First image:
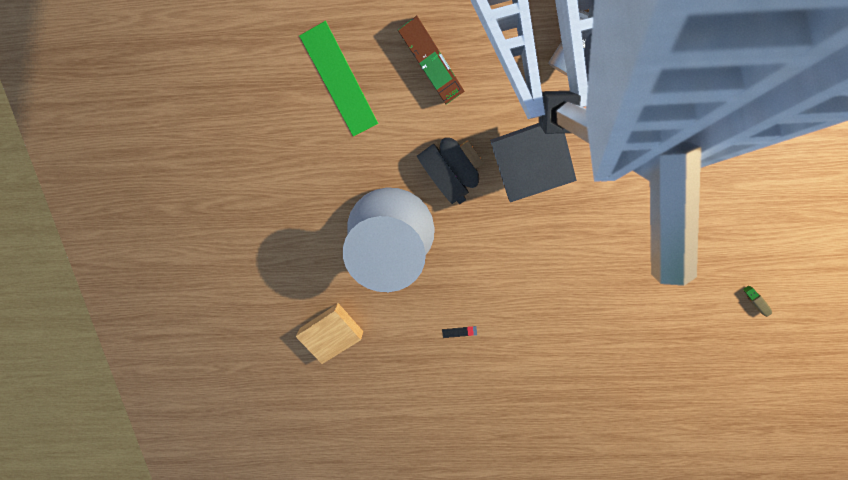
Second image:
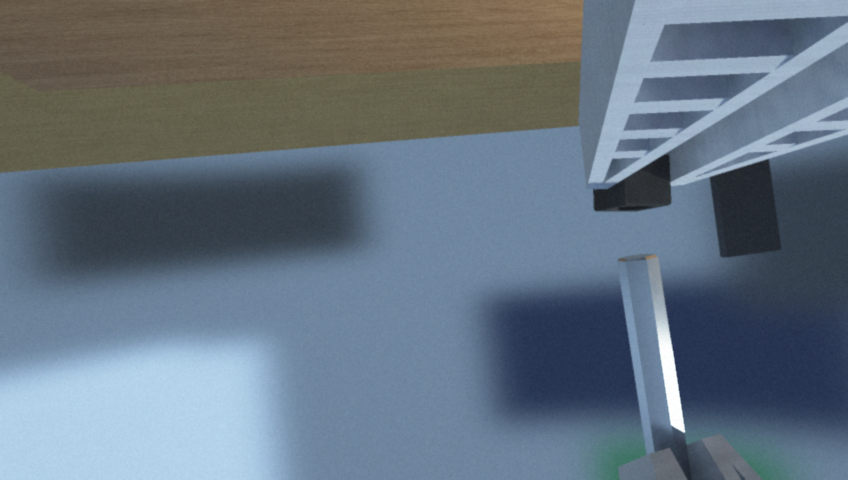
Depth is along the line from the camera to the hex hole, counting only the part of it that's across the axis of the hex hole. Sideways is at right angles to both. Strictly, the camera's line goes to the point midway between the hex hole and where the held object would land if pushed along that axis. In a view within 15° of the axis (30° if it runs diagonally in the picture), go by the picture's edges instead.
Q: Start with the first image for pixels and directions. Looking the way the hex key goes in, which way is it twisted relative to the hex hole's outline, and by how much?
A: Counterclockwise, 9.4°
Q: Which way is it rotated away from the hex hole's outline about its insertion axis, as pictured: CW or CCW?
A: CCW
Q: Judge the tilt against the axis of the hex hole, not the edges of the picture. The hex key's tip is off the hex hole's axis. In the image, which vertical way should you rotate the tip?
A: Down
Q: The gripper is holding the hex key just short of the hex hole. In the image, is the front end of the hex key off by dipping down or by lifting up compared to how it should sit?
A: up
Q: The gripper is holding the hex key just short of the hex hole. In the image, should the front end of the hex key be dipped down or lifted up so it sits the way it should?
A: down
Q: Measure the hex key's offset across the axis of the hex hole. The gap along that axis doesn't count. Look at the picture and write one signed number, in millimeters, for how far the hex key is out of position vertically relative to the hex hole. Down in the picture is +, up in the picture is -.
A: -1.4 mm
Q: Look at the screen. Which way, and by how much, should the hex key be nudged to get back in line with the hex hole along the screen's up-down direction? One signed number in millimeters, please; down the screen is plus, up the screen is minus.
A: +1.4 mm
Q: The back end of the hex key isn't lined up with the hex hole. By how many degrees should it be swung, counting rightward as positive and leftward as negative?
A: -9.1°
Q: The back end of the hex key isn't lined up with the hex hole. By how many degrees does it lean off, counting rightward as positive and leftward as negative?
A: +9.1°
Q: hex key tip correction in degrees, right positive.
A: 9.1
